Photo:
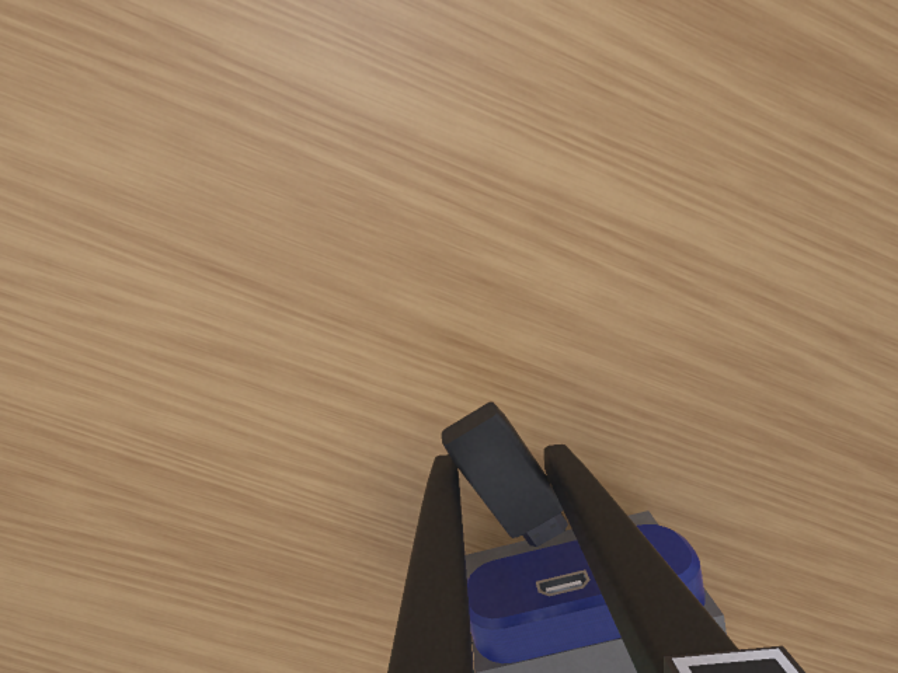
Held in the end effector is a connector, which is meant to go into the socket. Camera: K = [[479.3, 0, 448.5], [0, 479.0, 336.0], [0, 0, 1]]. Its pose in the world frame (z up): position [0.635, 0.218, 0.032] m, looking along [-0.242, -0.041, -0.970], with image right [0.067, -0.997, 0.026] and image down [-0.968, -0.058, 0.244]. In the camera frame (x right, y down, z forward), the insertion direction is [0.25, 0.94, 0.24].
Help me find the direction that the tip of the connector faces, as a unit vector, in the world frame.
[-0.80, -0.59, -0.11]
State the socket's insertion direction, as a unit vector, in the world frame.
[-0.95, -0.32, 0.00]
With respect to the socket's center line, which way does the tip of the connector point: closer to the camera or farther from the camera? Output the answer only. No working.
Farther
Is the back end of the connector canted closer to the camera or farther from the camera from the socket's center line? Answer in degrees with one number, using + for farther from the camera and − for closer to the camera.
-7.8
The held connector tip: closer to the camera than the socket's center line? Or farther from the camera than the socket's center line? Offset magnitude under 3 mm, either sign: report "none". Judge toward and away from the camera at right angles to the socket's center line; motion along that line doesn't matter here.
Farther
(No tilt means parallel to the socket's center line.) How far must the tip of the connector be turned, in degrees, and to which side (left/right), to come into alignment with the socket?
17.4 degrees, left
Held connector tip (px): (548, 534)
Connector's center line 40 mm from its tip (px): (484, 445)
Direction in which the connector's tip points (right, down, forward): [0.53, 0.78, 0.32]
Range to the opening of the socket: 17.2 cm
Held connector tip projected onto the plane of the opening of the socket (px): (557, 570)
